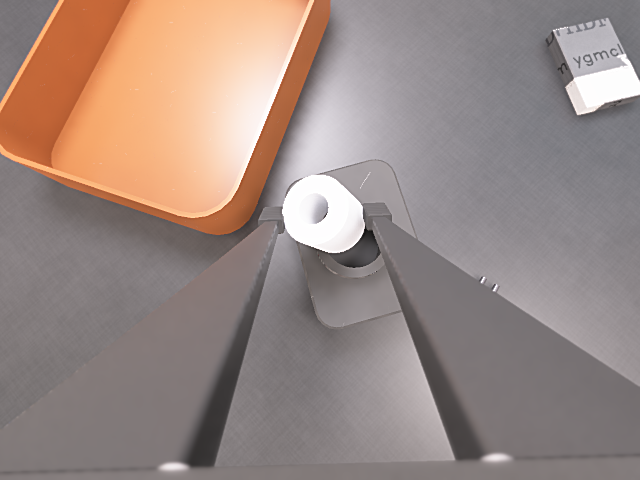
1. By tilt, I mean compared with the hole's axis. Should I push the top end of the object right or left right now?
Right

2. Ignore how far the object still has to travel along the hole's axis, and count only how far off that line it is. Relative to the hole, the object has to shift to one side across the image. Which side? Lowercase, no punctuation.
right

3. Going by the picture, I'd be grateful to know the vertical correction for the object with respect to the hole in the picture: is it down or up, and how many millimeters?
Down, 6.3 mm

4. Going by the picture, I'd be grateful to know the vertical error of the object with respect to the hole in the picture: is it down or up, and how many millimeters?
Up, 6.3 mm

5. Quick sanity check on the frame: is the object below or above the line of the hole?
Above
